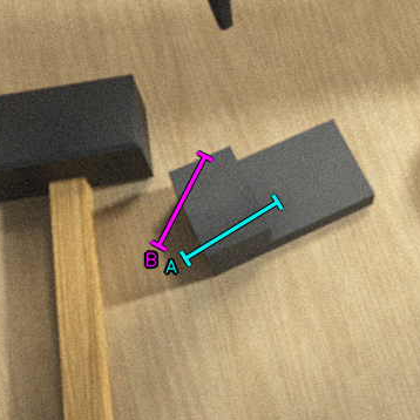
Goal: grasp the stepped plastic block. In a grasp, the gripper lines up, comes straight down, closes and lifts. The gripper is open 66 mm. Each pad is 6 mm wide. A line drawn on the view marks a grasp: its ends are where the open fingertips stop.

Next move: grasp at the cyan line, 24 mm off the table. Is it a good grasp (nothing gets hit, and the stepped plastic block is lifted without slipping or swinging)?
Yes
